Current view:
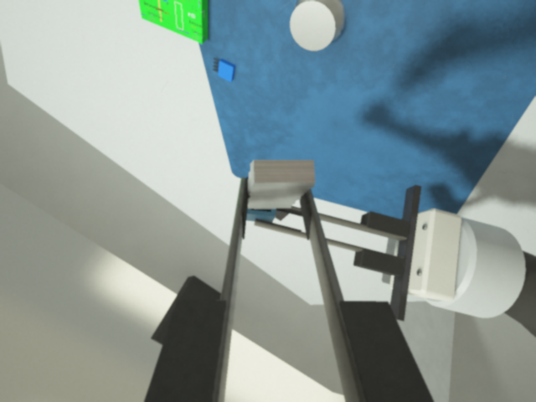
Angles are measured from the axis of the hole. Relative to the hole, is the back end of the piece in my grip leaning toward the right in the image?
Yes

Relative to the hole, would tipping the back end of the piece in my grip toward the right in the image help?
No

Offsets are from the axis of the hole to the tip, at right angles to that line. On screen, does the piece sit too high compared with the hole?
No

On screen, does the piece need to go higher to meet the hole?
Yes

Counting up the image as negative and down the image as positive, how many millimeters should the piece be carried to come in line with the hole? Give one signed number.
-1 mm

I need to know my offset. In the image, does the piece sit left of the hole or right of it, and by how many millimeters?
Right of it, 2 mm

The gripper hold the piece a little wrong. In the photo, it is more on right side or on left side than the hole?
Right side

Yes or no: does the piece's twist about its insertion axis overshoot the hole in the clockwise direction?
No

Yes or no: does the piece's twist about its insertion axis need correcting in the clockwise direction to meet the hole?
Yes

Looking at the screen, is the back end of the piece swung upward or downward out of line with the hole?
downward
